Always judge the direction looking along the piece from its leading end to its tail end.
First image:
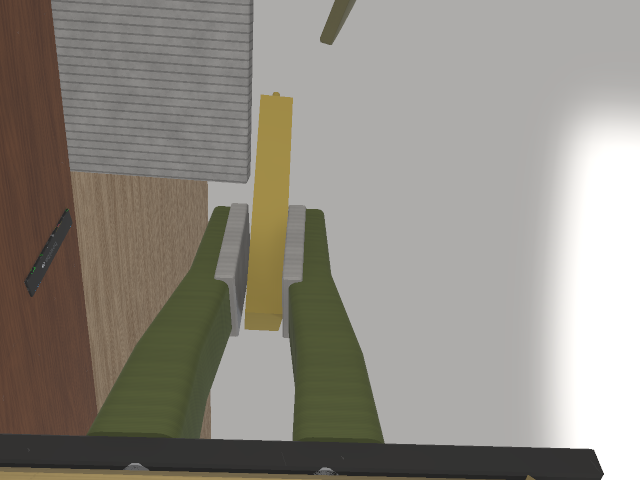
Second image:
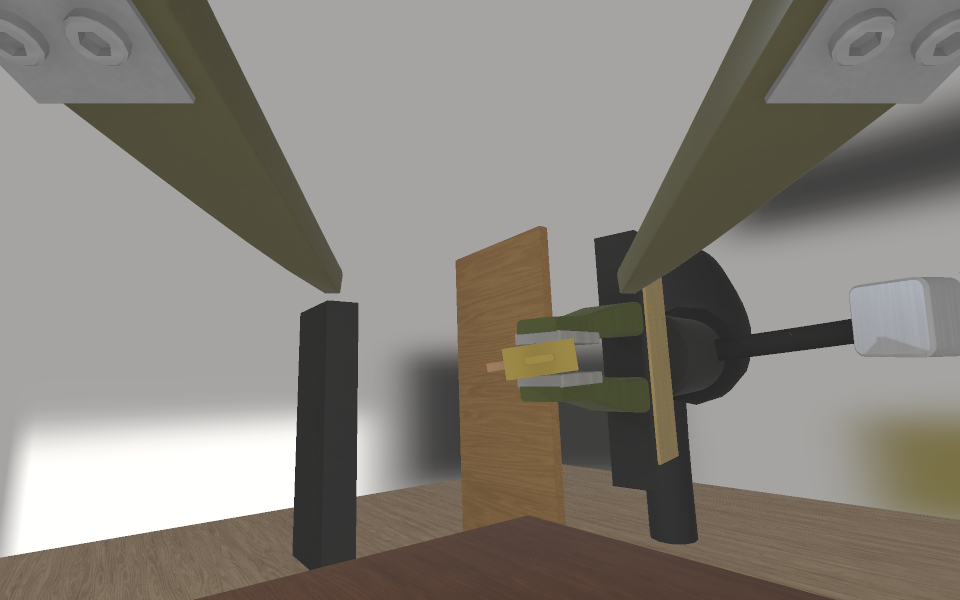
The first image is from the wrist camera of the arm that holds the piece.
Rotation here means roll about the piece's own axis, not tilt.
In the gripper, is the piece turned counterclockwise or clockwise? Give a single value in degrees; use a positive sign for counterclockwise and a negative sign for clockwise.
6.1
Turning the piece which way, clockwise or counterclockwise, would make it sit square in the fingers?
Clockwise
